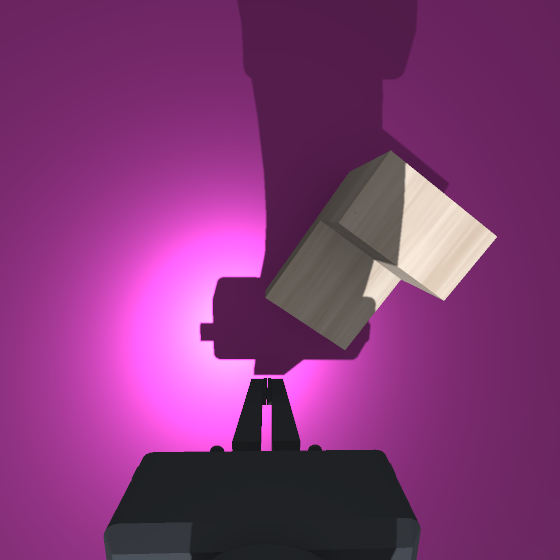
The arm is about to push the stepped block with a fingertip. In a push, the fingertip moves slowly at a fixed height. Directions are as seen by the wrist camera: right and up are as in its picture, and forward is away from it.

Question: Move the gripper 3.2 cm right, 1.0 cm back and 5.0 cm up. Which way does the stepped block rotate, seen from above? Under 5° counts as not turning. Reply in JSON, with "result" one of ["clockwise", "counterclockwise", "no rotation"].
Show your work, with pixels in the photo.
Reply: The push goes from (267, 381) to (325, 296).
In the photo, it goes mostly up.
The center of mass is at (368, 247). Projected to the push's height, it's at (359, 244).
The push's line passes through the center of mass.
Pushing up, through the center of mass, slides it with almost no turn.
Answer: {"result": "no rotation"}

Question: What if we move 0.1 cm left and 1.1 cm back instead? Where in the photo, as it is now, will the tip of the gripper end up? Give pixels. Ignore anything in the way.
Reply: (264, 388)
